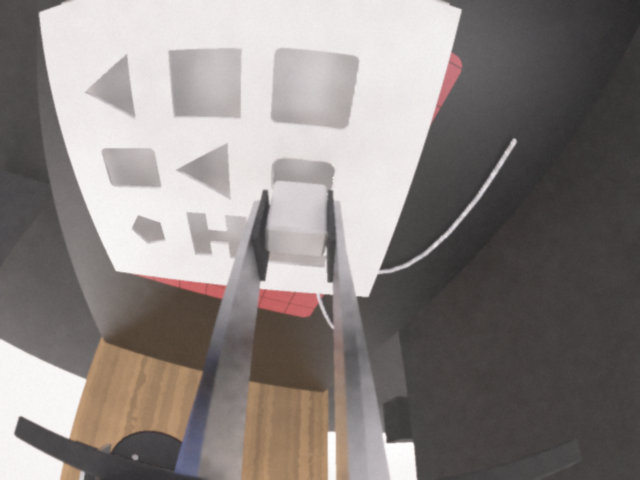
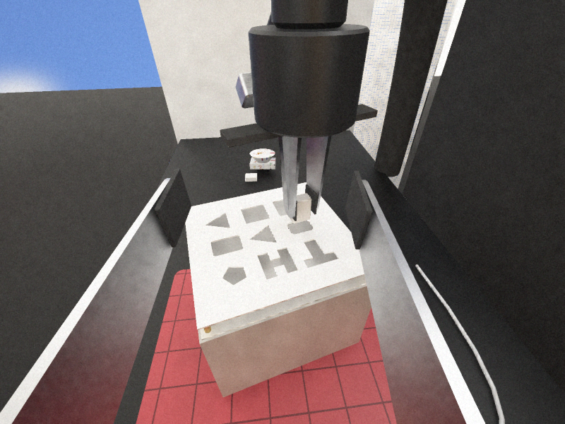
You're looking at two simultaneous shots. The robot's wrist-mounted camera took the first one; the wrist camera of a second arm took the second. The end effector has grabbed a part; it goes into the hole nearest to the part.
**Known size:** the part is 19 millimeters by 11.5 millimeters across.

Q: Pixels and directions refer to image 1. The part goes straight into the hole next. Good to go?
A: Yes. It's lined up and straight, so slide it straight in.
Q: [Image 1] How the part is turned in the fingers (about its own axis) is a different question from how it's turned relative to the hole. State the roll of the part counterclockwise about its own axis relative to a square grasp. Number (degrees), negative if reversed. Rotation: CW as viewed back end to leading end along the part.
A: -6
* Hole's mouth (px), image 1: (303, 178)
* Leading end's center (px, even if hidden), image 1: (299, 194)
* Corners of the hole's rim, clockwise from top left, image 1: (274, 158), (336, 164), (330, 198), (272, 193)
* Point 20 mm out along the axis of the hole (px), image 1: (301, 210)
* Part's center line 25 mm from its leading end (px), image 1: (295, 241)
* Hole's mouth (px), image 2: (300, 226)
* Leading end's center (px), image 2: (299, 218)
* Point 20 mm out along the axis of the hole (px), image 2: (301, 211)
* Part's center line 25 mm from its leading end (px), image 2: (300, 198)
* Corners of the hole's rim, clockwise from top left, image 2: (286, 224), (307, 218), (314, 228), (292, 234)
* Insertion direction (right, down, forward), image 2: [0.01, 0.79, 0.62]
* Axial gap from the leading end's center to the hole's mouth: 10.5 mm
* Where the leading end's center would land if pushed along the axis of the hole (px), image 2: (299, 226)
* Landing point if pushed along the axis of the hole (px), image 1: (301, 178)
